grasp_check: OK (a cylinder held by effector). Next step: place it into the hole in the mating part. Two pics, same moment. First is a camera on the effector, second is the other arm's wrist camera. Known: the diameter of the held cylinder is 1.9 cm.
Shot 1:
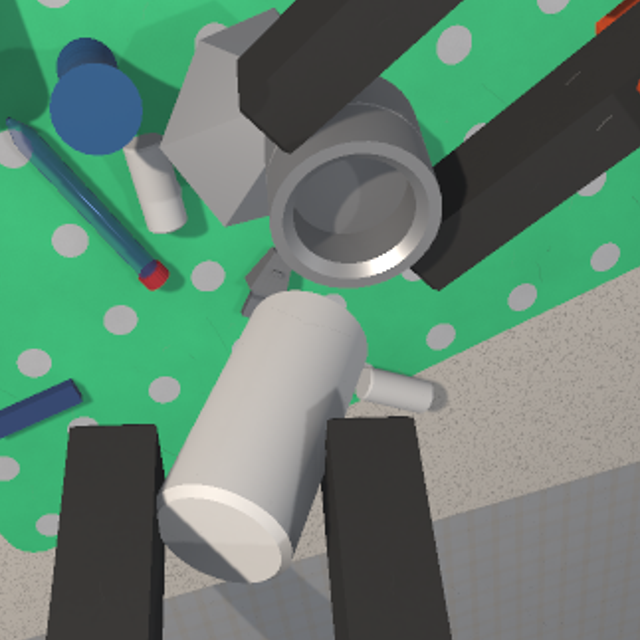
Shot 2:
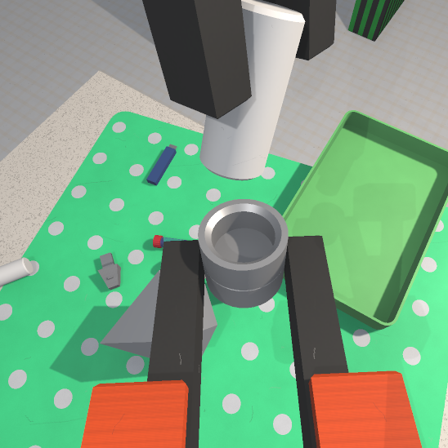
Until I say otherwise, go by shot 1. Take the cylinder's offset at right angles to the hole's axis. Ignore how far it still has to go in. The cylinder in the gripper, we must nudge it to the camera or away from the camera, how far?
To the camera, 9.9 mm.
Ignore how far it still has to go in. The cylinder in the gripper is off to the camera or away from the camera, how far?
Away from the camera, 9.9 mm.
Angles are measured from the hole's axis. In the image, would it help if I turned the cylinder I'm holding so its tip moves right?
No
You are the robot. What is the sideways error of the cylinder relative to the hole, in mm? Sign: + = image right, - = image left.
-9.8 mm
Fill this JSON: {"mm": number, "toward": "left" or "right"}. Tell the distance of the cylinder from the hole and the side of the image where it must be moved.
{"mm": 9.8, "toward": "right"}
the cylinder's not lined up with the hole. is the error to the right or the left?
to the left
